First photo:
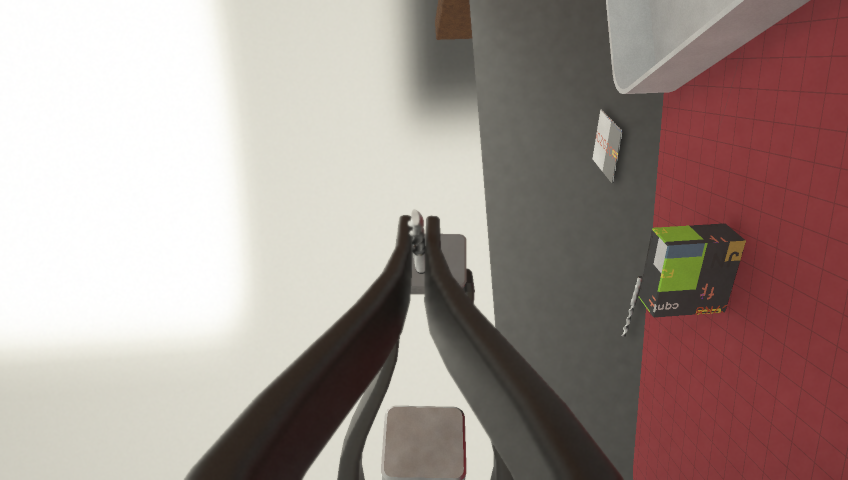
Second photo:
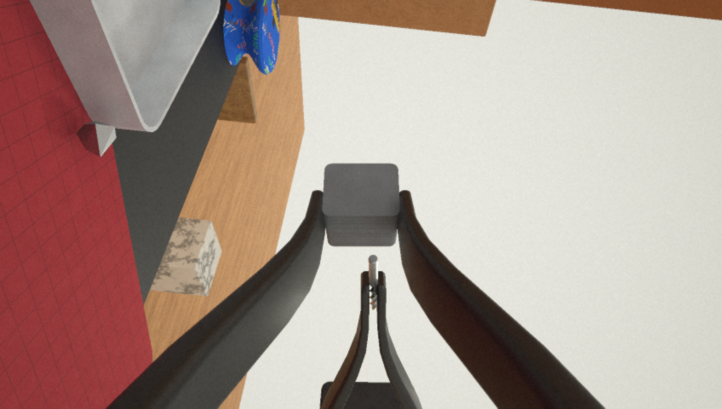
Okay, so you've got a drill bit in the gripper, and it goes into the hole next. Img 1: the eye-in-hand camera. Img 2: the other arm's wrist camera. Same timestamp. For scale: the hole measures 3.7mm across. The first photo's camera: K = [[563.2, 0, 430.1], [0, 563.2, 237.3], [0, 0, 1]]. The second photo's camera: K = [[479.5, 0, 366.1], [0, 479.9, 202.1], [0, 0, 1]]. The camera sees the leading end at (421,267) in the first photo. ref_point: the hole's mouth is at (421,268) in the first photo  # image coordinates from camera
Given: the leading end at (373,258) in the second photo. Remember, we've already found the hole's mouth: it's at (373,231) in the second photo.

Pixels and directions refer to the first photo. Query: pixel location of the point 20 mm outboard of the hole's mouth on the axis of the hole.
(421,254)

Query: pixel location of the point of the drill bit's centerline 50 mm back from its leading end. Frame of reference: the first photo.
(415,219)

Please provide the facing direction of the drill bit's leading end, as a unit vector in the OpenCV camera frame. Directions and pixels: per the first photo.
[0.00, 0.23, 0.97]

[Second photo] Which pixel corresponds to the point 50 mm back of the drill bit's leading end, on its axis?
(373,305)

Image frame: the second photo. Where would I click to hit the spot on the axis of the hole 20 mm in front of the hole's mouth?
(373,257)

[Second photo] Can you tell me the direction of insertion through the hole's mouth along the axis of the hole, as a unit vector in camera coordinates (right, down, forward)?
[0.00, -0.49, -0.87]

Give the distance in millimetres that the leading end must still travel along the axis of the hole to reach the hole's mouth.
15 mm

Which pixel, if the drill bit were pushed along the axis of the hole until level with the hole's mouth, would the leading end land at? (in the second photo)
(373,238)

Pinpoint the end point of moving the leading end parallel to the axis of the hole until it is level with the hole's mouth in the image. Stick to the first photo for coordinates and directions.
(421,276)

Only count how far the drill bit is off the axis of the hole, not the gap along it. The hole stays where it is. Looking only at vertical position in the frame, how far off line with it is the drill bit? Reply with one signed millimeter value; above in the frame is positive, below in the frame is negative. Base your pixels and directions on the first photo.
-3 mm

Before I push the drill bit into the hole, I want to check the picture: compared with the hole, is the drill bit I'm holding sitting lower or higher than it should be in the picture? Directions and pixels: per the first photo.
lower

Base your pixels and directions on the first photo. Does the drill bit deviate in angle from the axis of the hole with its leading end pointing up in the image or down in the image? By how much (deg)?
0°

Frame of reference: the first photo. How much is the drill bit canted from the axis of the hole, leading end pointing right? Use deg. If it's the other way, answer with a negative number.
1

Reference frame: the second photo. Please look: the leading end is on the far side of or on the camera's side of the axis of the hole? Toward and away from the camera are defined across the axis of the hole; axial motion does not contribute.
camera's side

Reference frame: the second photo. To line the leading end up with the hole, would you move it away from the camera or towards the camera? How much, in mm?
away, 3 mm
